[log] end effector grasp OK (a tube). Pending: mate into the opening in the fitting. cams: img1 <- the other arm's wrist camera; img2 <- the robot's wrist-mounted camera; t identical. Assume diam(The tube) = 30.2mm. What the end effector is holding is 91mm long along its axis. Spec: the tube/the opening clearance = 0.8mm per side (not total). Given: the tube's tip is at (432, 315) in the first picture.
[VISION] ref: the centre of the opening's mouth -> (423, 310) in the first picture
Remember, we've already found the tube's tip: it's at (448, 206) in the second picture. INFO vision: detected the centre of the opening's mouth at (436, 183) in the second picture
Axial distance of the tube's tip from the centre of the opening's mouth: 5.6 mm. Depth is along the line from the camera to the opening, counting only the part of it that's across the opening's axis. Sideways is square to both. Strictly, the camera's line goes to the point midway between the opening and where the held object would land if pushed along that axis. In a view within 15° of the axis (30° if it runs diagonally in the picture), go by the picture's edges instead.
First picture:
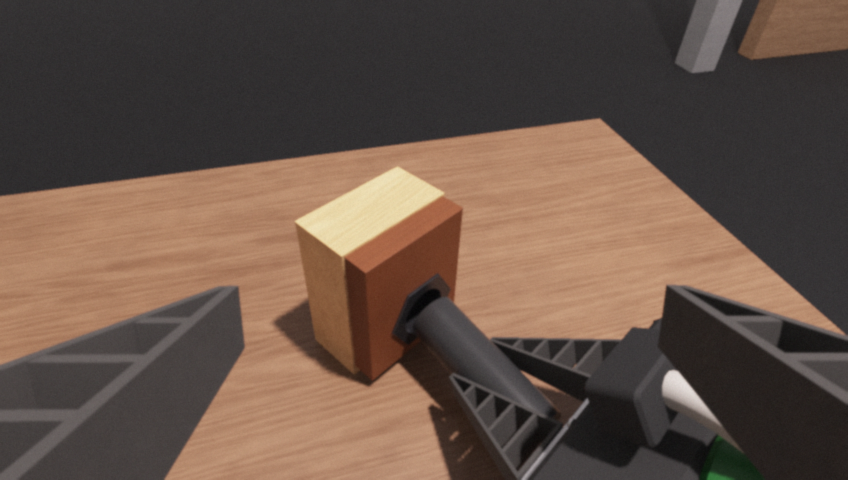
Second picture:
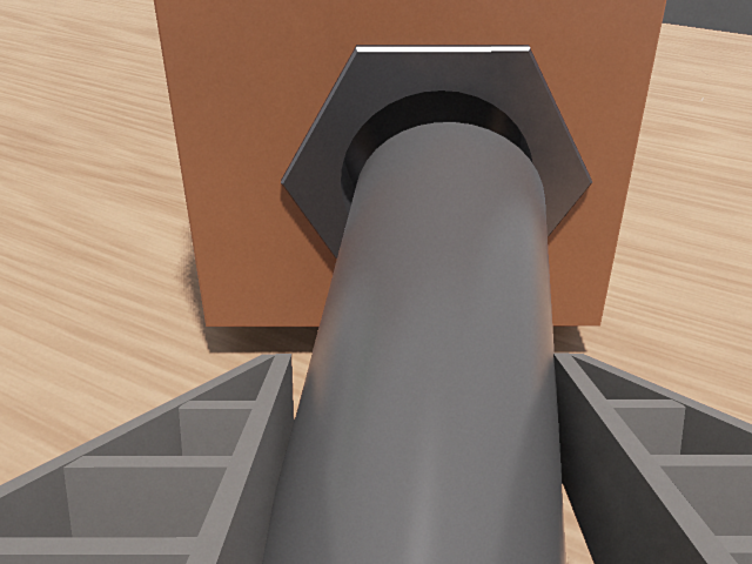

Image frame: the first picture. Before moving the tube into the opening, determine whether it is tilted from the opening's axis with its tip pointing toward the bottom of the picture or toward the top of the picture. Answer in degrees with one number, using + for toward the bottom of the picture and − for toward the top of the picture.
-10

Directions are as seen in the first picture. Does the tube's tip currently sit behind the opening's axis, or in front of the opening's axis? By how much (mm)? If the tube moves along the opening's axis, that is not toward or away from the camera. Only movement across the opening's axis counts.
1.9 mm behind
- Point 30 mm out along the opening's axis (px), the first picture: (460, 338)
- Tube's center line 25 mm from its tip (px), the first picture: (458, 344)
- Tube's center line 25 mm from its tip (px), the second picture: (437, 313)
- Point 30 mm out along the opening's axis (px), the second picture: (451, 286)
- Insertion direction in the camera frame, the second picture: [0.00, -0.57, 0.82]
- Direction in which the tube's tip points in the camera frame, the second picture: [0.13, -0.66, 0.74]
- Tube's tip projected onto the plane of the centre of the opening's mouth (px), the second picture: (446, 190)
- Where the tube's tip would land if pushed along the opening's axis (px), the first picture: (425, 310)

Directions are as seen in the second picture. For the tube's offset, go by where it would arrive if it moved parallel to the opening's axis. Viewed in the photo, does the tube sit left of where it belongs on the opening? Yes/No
No

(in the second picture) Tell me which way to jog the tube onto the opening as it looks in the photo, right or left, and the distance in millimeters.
Left, 1.3 millimeters

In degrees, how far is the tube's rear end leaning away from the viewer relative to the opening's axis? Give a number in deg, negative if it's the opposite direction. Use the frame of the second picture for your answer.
6
